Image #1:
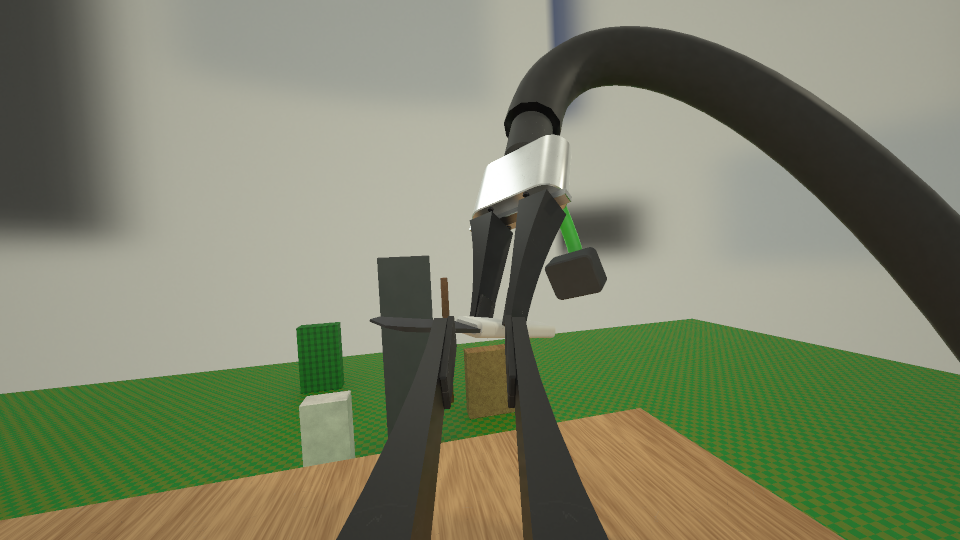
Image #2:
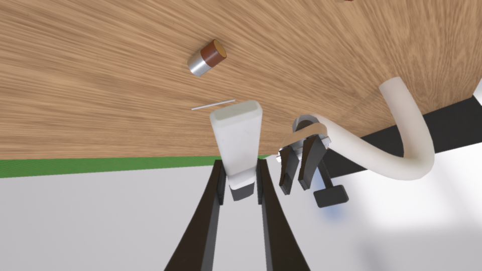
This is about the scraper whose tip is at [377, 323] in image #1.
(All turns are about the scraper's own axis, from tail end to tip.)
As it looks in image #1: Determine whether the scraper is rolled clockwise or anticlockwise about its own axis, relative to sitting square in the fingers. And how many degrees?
clockwise, 20°
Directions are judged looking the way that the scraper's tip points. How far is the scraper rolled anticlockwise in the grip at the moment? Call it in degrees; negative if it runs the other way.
20
